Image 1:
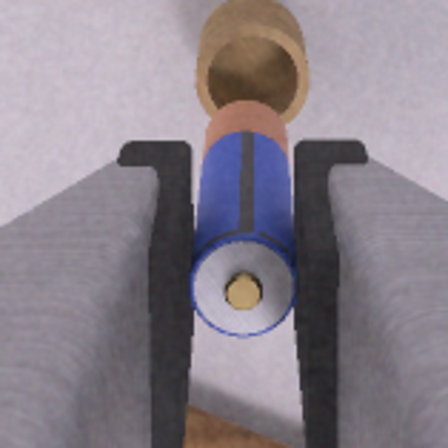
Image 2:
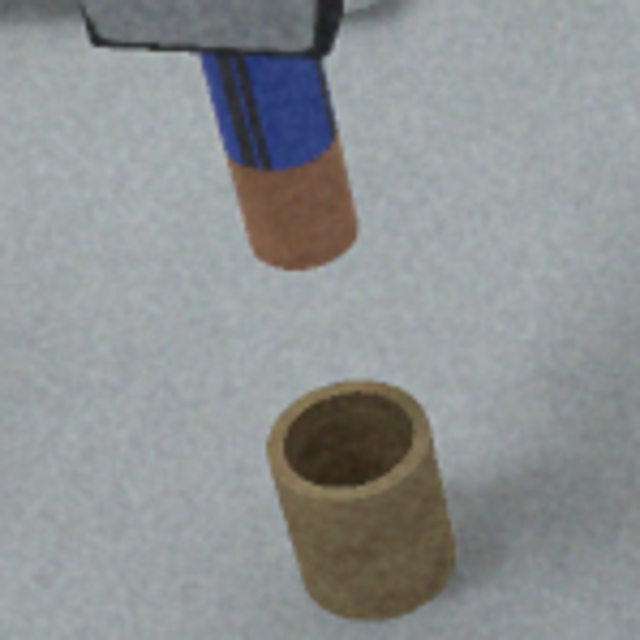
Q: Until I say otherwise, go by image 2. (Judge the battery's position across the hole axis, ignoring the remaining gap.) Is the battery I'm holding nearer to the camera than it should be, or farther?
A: It's farther than it should be.
